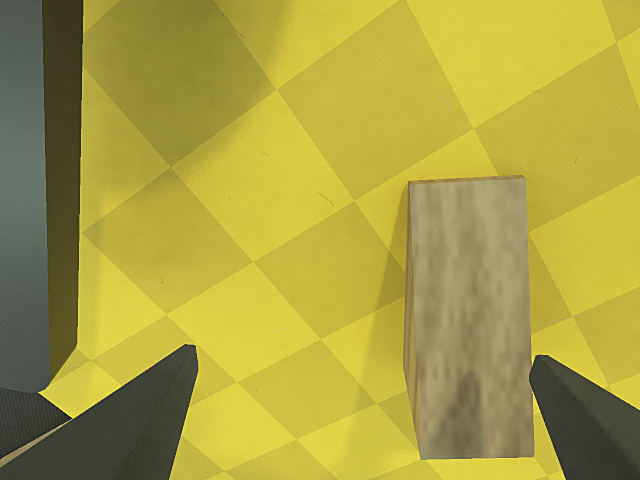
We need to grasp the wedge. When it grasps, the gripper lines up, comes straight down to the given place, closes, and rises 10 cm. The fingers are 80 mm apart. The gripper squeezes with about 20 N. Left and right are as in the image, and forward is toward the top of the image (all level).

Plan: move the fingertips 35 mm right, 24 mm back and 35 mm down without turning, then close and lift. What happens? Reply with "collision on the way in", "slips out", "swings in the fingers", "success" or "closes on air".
success

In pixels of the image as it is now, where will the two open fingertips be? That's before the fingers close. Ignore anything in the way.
(339, 336) and (581, 344)

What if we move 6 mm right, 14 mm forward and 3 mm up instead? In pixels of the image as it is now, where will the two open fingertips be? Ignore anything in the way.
(213, 315) and (580, 326)

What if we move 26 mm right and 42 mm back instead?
(307, 469) and (591, 478)

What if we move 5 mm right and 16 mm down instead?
(229, 314) and (525, 323)
